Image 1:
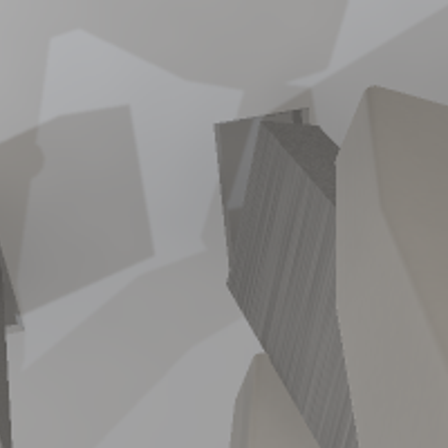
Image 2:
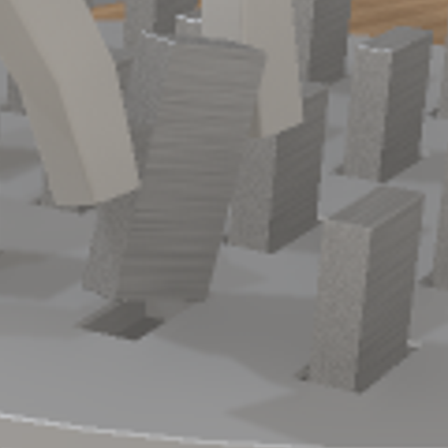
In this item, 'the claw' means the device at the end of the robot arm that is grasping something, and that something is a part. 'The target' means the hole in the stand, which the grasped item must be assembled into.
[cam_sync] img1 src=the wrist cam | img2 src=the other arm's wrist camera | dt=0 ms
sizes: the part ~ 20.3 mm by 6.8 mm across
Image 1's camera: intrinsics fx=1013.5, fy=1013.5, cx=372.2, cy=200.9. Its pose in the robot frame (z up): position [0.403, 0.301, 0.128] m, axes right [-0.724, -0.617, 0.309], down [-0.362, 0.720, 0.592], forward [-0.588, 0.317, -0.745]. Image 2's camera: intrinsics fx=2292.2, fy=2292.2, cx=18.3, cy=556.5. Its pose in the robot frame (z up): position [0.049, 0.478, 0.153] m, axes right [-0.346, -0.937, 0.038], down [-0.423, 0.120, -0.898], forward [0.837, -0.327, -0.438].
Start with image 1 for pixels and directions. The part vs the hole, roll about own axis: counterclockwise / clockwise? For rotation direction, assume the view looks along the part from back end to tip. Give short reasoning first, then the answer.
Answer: Across its tip, its midline runs from [242, 204] to [298, 207]
Matched to the hole, that would run from [241, 213] to [299, 198]
So it's rolled about 18° clockwise
Final answer: Clockwise
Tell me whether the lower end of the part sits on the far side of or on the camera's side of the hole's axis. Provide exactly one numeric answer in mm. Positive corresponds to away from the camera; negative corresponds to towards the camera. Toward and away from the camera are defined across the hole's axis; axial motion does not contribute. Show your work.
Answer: Image 1: tip at [270, 205], hole at [268, 202]
Image 2: tip at [144, 293], hole at [140, 310]
Let g be the gap along the axis, d the offset away from image 1's camera, and s the offset to the right in image 1
s ≈ 0.2 mm
In image 1 it looks 0.5 mm out along the axis: 0.64 g + 0.77 d = 0.5
In image 2 it looks 2.5 mm out along the axis: 0.94 g - 0.33 d - 0.07 s = 2.5
Solving: g = 2.2 mm, d = -1.2 mm
Final answer: -1.2
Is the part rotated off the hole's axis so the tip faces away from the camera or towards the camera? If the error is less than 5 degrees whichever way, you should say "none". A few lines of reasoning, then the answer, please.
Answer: Tip at [270, 205]
10 mm back along its center line: [301, 246]
If it were straight, that would be at [293, 262]
The difference has a component of 10.1 px towards the camera
At about 6.96 px/mm, that's 10.1 / 6.96 = 1.5 mm
Its back end leans asin(1.5 / 10) = 9° that way, so its tip points away from the camera
Final answer: Away
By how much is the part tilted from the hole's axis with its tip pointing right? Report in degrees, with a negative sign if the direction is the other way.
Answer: -8
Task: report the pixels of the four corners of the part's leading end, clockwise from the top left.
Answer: [259, 119], [317, 124], [281, 284], [225, 284]
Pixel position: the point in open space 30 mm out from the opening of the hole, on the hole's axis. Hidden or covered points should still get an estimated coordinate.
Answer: [342, 392]
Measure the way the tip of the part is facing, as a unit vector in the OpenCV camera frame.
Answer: [-0.40, -0.42, 0.81]
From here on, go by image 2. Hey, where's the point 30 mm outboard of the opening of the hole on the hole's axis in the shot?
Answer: [153, 111]
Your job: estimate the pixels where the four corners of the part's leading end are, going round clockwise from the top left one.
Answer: [81, 287], [173, 286], [206, 300], [113, 302]
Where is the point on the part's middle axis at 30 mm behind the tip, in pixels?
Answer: [192, 94]
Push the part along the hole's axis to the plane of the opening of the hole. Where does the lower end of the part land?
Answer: [143, 308]
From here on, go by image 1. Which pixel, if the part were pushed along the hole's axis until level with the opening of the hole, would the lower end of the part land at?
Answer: [266, 194]
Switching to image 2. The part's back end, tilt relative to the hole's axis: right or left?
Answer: Right
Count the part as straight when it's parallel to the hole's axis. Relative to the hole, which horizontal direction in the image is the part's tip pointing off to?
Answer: Left
